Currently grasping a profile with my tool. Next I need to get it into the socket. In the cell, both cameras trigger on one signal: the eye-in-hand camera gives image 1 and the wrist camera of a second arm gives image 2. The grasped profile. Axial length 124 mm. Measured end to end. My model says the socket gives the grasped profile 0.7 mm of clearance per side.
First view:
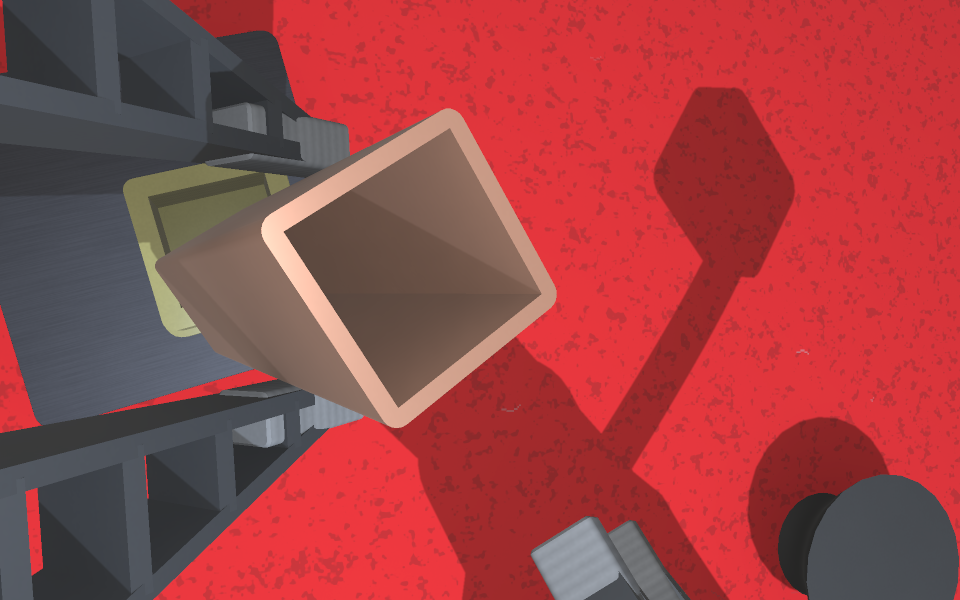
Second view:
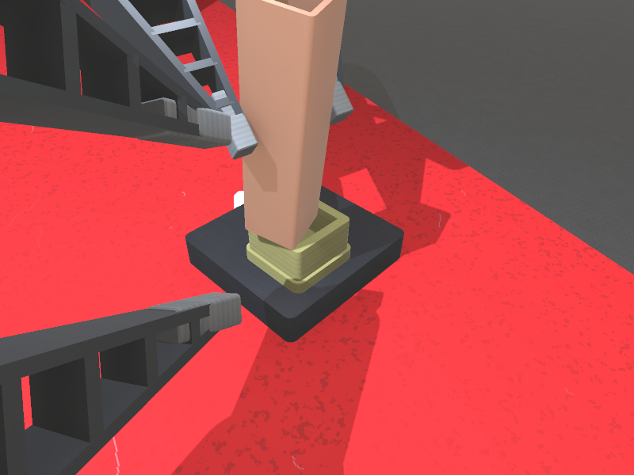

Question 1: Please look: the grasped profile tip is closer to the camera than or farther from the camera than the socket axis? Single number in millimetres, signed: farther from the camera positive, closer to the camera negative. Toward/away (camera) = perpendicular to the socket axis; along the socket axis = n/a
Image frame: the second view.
-8.4

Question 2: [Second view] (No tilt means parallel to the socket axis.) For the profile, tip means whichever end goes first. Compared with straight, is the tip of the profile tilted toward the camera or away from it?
The tip is tilted 12.2° away from the camera.

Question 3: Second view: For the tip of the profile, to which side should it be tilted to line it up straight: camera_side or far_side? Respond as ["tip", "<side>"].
["tip", "camera_side"]

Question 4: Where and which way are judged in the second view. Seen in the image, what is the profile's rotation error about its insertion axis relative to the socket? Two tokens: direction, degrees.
anticlockwise 18.3

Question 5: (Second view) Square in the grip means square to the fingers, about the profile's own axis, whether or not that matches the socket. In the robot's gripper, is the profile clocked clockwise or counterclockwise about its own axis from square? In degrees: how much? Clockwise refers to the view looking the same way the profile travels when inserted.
30.4 degrees counterclockwise

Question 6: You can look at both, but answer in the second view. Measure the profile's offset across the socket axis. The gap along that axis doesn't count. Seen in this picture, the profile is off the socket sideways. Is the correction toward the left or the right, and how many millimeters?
Toward the right, 9.2 mm

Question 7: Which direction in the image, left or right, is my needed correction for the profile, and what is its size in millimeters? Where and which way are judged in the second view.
Right, 9.2 mm
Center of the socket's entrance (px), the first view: (223, 238)
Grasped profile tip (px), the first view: (234, 280)
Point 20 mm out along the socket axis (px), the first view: (219, 228)
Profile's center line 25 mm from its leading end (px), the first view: (254, 278)
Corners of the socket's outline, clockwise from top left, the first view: (147, 196), (264, 170), (295, 277), (180, 308)
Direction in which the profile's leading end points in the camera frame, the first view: [-0.48, -0.01, 0.88]
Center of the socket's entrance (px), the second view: (298, 218)
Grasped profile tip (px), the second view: (281, 220)
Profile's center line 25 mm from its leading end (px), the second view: (283, 188)
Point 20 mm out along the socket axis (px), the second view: (298, 189)
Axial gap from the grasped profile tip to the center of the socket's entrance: 5.2 mm
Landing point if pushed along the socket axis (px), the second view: (282, 228)
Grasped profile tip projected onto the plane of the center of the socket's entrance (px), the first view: (235, 281)
